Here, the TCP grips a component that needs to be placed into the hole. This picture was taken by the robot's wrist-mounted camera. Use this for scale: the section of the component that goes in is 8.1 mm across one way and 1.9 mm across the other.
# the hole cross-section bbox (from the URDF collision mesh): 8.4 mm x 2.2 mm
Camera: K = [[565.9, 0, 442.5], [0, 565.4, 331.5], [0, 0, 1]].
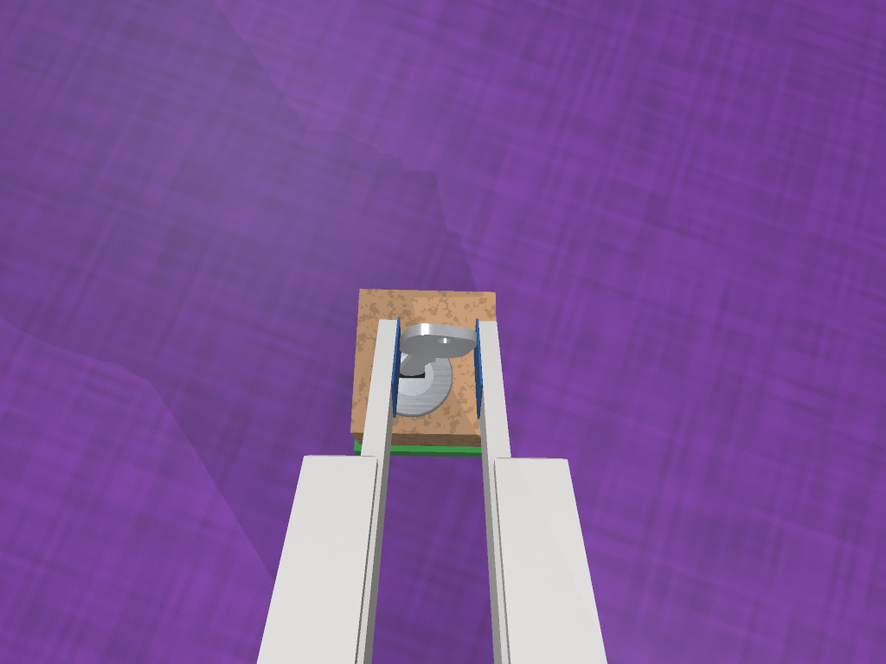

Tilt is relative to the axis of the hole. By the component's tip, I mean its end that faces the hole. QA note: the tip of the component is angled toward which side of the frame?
Left

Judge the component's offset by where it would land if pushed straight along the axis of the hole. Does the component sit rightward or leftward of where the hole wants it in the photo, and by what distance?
Leftward, 1.2 mm

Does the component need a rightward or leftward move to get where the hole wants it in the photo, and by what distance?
Rightward, 1.2 mm
